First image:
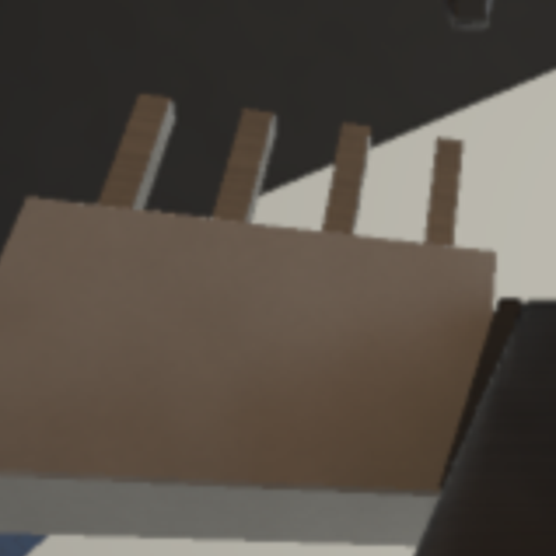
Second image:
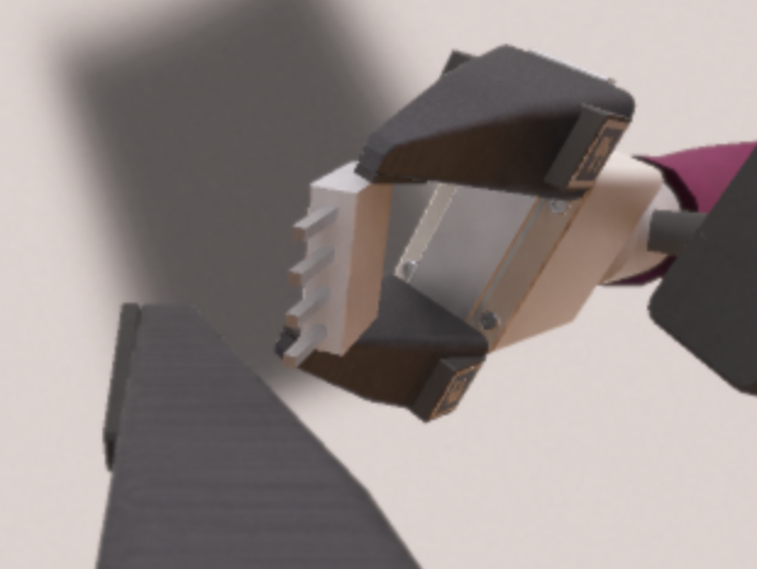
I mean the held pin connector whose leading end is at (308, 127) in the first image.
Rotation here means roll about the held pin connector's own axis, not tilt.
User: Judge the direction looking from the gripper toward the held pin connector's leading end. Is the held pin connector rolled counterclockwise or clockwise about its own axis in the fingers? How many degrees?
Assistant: clockwise, 17°

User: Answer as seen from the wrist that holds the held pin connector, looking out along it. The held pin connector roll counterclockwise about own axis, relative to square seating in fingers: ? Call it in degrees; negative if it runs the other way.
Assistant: -17

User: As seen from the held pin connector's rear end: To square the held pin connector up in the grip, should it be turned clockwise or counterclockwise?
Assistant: counterclockwise
